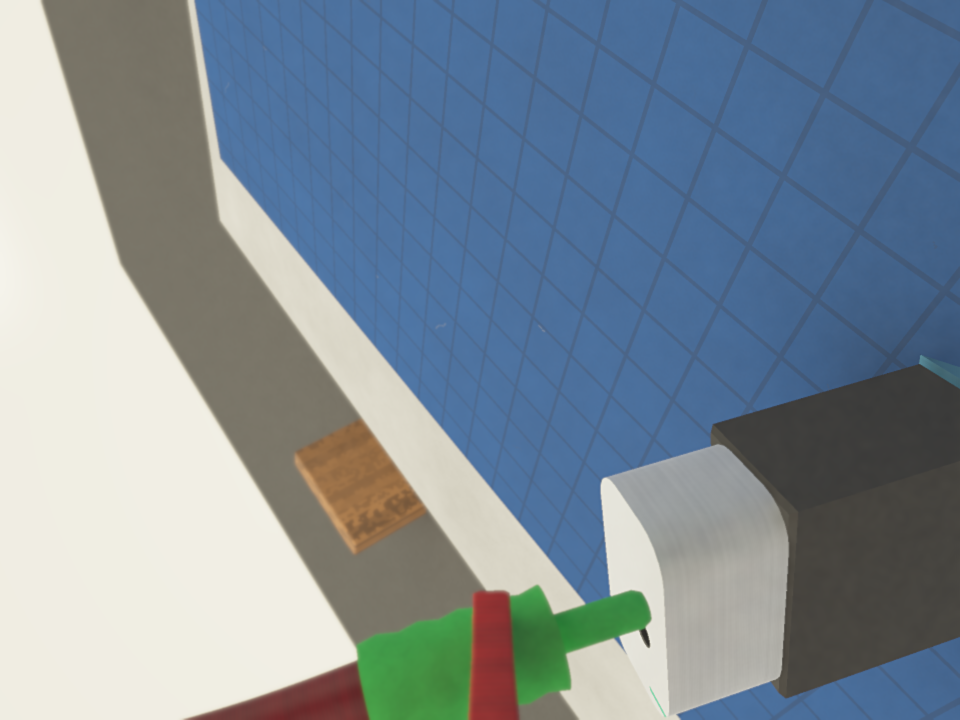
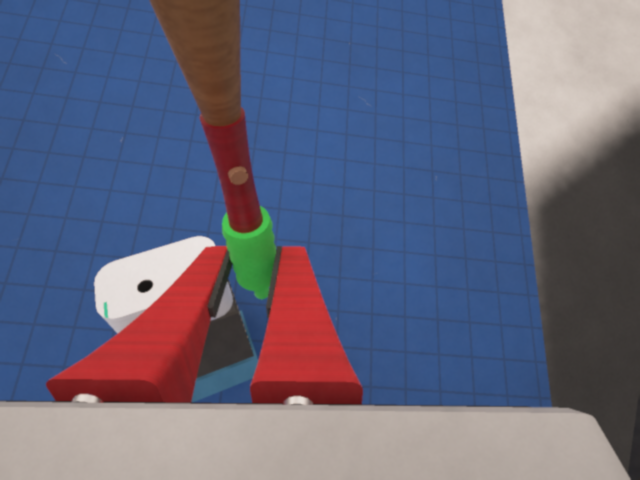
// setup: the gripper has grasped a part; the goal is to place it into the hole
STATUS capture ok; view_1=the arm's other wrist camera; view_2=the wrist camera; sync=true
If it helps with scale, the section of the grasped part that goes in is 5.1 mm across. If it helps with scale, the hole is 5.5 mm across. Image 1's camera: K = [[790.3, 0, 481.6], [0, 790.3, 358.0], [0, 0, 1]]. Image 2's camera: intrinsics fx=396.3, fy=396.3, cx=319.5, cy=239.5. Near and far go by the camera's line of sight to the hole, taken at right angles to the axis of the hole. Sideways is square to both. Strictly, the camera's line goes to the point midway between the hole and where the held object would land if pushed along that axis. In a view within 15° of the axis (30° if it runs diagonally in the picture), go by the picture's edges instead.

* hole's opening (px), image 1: [643, 632]
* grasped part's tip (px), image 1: [645, 606]
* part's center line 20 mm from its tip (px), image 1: [501, 652]
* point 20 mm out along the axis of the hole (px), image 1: [542, 665]
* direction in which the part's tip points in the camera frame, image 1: [0.96, -0.25, 0.16]
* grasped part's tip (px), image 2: [262, 294]
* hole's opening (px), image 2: [145, 286]
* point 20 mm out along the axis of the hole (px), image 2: [123, 254]
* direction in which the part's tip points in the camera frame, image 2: [0.00, 0.63, 0.78]
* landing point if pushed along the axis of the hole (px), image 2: [266, 309]
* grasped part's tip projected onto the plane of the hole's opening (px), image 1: [716, 583]
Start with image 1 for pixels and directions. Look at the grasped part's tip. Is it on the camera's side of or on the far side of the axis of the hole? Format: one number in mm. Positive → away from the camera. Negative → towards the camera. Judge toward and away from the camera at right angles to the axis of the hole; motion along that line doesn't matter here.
-47
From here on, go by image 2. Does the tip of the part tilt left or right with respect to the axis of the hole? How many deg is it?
0 degrees
